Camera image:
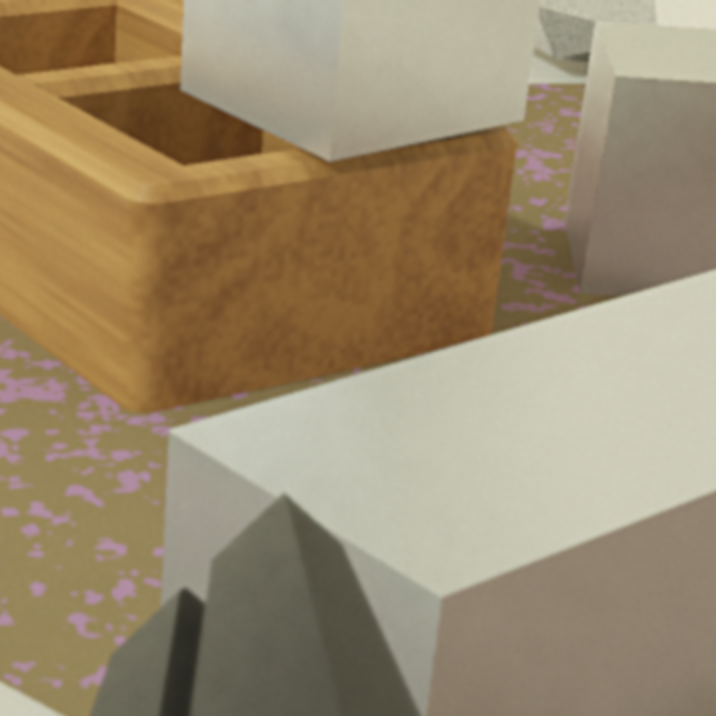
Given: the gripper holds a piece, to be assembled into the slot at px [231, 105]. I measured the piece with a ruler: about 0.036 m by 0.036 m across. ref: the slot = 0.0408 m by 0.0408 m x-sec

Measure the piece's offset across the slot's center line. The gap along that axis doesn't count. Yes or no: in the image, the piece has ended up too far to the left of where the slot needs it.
No
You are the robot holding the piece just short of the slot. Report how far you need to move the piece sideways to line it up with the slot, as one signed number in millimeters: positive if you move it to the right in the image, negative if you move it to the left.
-17.5 mm
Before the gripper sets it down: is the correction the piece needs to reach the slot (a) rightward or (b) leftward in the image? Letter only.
b
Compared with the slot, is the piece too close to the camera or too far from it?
Too close
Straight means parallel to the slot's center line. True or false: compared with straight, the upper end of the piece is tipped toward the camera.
True
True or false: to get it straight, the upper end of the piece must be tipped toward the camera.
False
